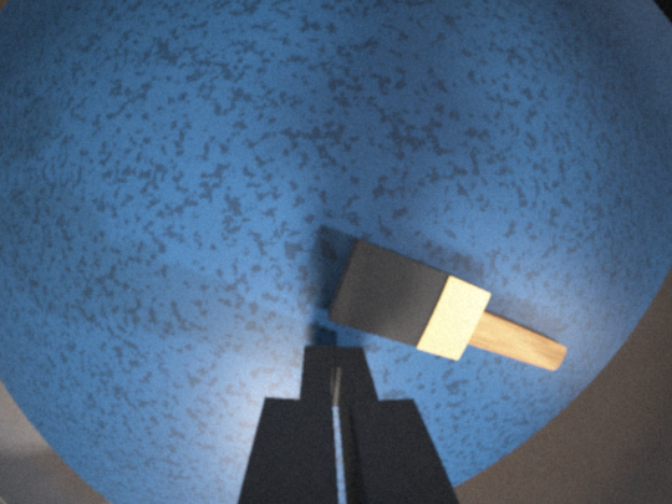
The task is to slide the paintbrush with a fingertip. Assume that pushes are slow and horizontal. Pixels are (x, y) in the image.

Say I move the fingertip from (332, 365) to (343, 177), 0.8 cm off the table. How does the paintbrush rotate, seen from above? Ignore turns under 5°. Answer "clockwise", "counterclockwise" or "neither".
clockwise
